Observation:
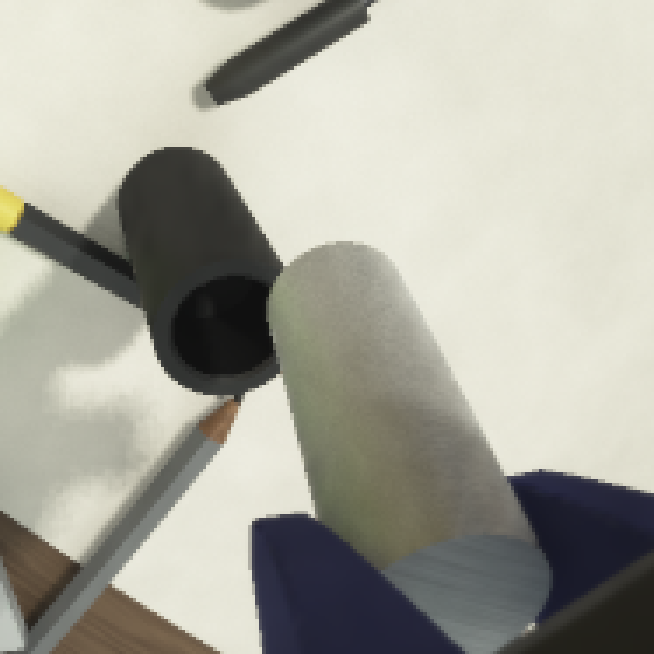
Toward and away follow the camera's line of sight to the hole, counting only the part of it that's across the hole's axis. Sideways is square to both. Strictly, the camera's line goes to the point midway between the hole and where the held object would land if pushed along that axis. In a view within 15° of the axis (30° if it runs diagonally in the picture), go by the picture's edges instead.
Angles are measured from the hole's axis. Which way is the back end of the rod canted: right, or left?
It's canted left.
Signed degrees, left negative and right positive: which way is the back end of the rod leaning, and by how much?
-6.8°
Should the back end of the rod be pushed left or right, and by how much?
Right, 6.8°
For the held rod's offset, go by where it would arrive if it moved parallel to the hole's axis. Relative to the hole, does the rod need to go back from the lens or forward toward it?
Back from the lens, 12.8 mm.
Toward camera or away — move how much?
12.8 mm away from the camera.
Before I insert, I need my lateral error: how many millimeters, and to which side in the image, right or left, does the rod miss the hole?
16.5 mm, right
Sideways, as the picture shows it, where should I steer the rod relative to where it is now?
Further left
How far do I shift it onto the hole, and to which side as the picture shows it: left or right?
16.5 mm to the left
